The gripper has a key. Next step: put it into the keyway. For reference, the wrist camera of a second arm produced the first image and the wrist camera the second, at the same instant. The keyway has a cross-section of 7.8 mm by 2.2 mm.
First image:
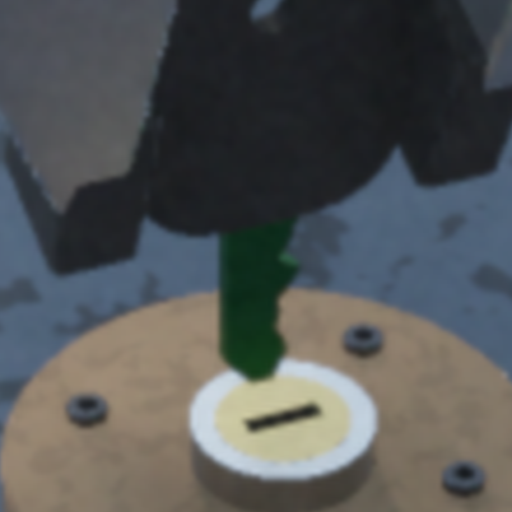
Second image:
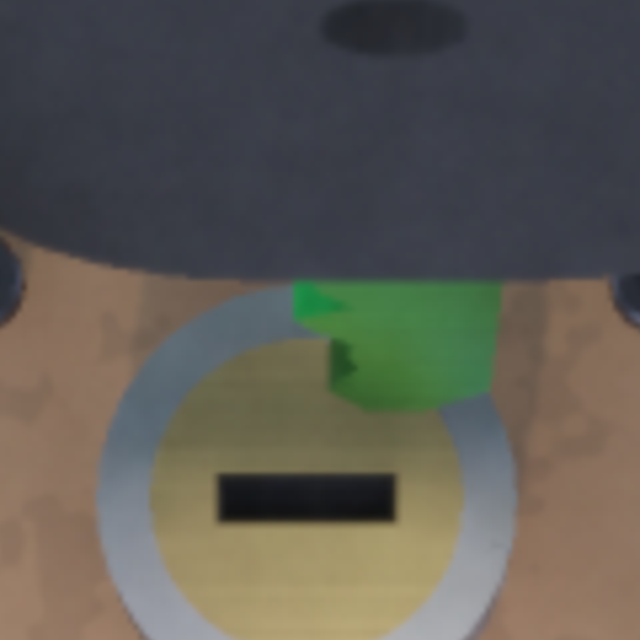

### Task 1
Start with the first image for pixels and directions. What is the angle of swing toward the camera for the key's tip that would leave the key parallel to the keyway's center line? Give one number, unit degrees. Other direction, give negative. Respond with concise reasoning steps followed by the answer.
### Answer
If it were straight, the key would be seen about 52° from end-on
It's seen about 52° from end-on
Its back end leans 52 - 52 = 0°
Answer: 0

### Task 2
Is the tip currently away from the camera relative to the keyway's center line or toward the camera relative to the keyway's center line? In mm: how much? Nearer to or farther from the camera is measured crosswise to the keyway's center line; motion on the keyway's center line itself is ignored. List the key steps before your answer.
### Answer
The first image: tip at x=258, y=376, keyway at x=283, y=418
The second image: tip at x=394, y=388, keyway at x=306, y=498
Let g be the gap along the axis, d the offset away from the first image's camera, and s the offset to the right in the first image
s ≈ -2.5 mm
In the first image it looks 3.9 mm out along the axis: 0.78 g + 0.62 d = 3.9
In the second image it looks 3.8 mm out along the axis: 0.23 g - 0.83 d + 0.51 s = 3.8
Solving: g = 8.1 mm, d = -3.9 mm
Answer: toward, 3.9 mm
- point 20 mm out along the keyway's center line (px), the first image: x=288, y=247
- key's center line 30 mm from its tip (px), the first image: x=265, y=100
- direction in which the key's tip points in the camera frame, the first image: [0.01, 0.69, 0.72]
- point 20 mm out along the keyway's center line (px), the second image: x=289, y=365
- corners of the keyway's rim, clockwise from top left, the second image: x=215, y=473, x=397, y=473, x=397, y=524, x=215, y=524
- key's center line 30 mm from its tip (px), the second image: x=394, y=107
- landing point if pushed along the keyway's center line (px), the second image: x=394, y=440
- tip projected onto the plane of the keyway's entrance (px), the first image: x=257, y=442

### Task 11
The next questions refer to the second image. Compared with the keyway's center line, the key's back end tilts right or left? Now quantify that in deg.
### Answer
0°
